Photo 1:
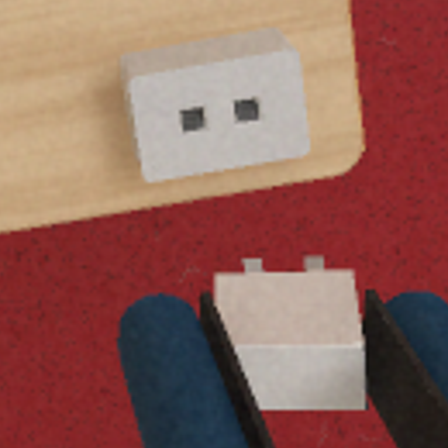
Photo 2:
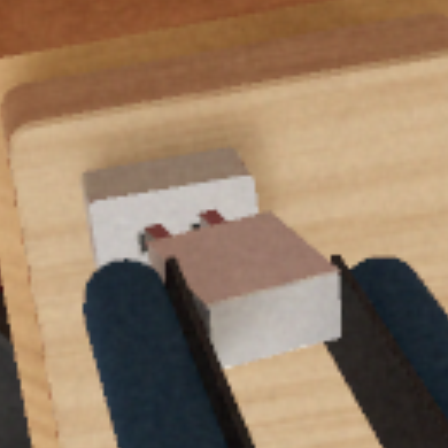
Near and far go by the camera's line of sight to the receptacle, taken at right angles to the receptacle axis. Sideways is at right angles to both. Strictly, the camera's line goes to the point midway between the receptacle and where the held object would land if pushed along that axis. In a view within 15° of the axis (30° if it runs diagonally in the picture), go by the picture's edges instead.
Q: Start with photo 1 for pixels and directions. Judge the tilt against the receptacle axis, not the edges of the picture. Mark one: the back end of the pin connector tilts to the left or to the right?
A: left
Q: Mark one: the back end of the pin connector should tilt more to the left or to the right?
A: right
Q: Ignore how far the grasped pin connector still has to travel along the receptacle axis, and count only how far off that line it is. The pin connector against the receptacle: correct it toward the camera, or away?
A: toward the camera
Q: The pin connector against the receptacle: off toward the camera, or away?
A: away
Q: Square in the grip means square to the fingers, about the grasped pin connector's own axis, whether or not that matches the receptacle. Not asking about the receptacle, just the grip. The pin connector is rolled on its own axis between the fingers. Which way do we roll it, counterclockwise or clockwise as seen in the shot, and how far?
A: Clockwise, 8.2°
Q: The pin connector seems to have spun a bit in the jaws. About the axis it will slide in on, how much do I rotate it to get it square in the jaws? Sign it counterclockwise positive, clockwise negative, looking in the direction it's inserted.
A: -8.2°
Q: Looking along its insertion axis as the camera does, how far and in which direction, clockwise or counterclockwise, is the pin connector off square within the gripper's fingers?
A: It's 8.2° counterclockwise off square in the fingers.
